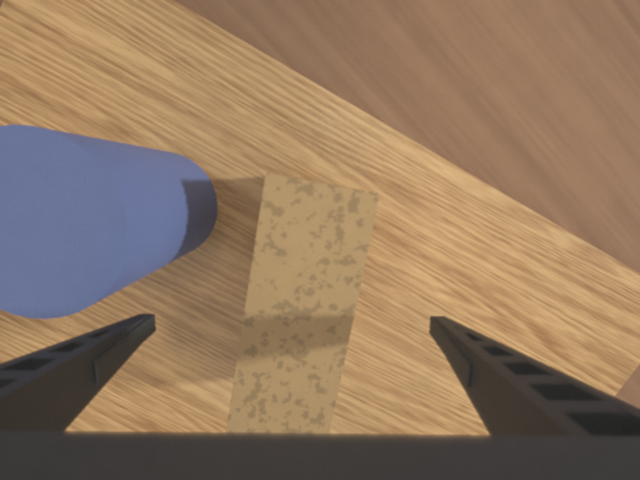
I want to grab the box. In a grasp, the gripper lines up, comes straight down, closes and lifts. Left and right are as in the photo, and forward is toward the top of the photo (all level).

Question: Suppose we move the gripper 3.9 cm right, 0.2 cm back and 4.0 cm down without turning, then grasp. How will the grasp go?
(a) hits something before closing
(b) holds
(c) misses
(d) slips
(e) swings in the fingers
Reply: a
